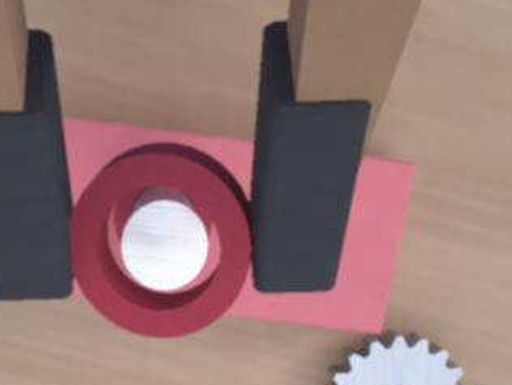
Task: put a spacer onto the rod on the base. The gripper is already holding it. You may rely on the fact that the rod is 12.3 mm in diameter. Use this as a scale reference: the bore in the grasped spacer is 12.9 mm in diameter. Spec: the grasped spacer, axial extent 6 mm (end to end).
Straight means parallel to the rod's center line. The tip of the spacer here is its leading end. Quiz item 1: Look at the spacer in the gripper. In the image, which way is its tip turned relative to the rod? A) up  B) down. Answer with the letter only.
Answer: A
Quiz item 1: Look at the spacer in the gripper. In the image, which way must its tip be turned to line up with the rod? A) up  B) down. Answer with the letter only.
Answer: B
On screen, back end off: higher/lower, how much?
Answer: Lower, 11°
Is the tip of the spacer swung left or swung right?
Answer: It's swung right.
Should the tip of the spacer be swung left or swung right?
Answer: It should be swung left.
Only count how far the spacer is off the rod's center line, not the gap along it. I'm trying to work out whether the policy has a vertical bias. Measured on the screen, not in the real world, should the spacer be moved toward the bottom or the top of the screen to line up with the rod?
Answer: Bottom
